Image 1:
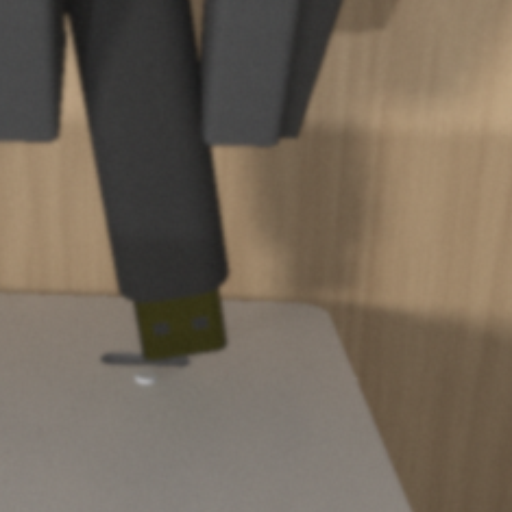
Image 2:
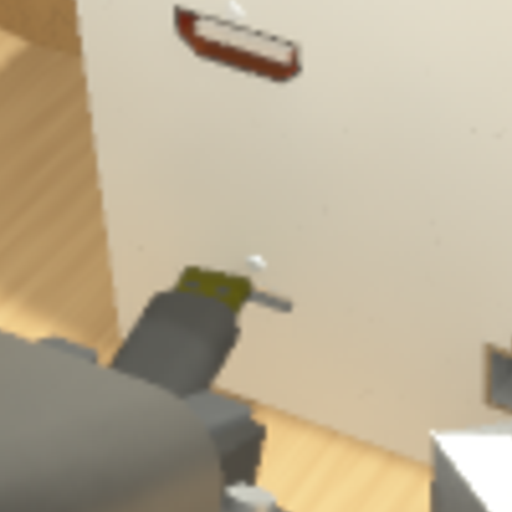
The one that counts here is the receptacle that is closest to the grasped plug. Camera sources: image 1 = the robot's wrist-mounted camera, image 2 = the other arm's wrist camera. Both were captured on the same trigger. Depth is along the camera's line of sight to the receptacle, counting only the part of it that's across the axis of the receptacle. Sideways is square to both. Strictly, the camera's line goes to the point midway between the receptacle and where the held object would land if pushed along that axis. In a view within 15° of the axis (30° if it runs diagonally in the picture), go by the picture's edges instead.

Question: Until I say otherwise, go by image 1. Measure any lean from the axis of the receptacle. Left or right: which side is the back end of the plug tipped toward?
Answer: Left
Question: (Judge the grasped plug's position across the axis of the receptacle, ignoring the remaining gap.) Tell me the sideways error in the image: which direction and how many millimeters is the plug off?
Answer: Right, 3.8 mm
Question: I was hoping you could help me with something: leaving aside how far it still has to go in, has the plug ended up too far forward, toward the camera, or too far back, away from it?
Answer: forward
